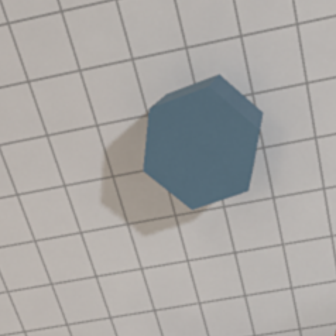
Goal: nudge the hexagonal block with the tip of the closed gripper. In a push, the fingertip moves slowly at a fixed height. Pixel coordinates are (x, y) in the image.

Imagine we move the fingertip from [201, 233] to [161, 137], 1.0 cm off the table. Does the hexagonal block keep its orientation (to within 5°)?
No
